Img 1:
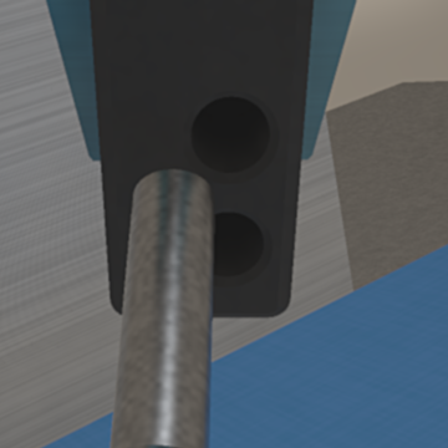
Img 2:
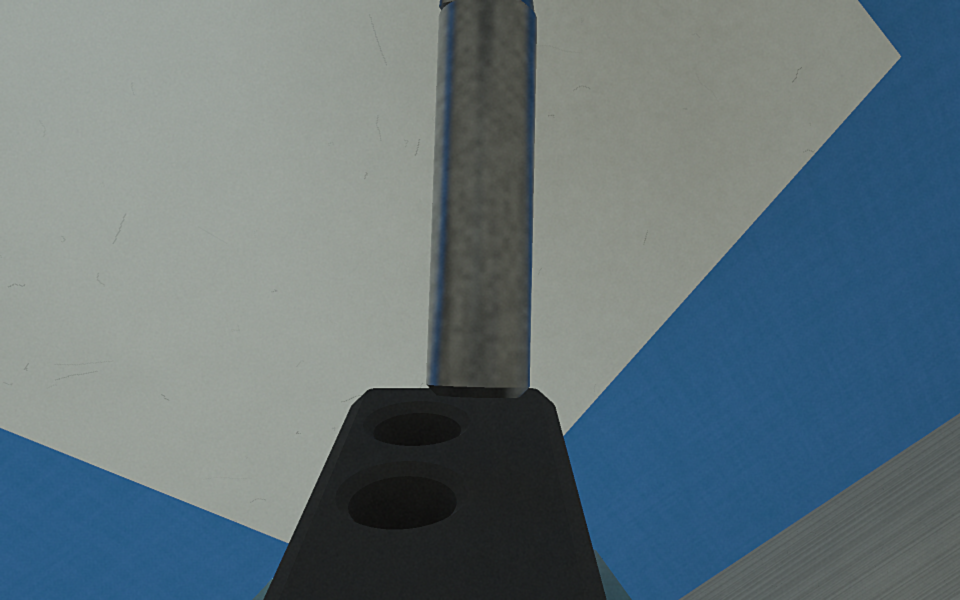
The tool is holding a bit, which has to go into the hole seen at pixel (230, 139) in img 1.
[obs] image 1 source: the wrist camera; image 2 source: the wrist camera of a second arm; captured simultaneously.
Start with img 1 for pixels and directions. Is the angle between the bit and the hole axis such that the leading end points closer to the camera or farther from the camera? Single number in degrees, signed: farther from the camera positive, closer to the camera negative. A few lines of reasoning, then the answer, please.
Leading end at (174, 193)
30 mm back along its center line: (163, 378)
If it were straight, that would be at (168, 313)
The difference has a component of 73.9 px farther from the camera
At about 7.24 px/mm, that's 73.9 / 7.24 = 10.2 mm
Its back end leans asin(10.2 / 30) = 20° that way, so its leading end points closer to the camera
So: -20
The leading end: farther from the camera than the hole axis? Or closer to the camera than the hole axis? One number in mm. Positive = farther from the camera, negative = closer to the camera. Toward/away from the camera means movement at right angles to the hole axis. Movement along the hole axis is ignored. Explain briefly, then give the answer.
Img 1: leading end at (174, 193), hole at (230, 139)
Img 2: leading end at (477, 396), hole at (402, 492)
Let g be the gap along the axis, d the offset away from img 1's camera, and s the offset to the right in img 1
s ≈ -7.9 mm
In img 1 it looks 6.4 mm out along the axis: 0.37 g + 0.93 d + 0.08 s = 6.4
In img 2 it looks 9.4 mm out along the axis: 0.87 g + 0.49 d + 0.05 s = 9.4
Solving: g = 9.0 mm, d = 4.0 mm
So: 4.0
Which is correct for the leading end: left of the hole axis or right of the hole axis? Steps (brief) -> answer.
Leading end at (174, 193), hole at (230, 139)
Gap along the axis ≈ 9.1 mm
Pushed straight in, it lands at (175, 166)
Its miss has a component of 55.3 px left
Scale that way ≈ 6.98 px/mm
Offset = 55.3 / 6.98 = 7.9 mm
So: Left
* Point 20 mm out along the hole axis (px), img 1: (235, 201)
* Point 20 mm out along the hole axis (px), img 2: (396, 307)
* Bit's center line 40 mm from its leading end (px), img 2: (487, 37)
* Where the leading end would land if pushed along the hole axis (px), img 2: (477, 472)
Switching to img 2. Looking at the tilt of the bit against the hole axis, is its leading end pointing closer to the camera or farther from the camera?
Closer
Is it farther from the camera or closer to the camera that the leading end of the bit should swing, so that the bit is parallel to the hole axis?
Farther
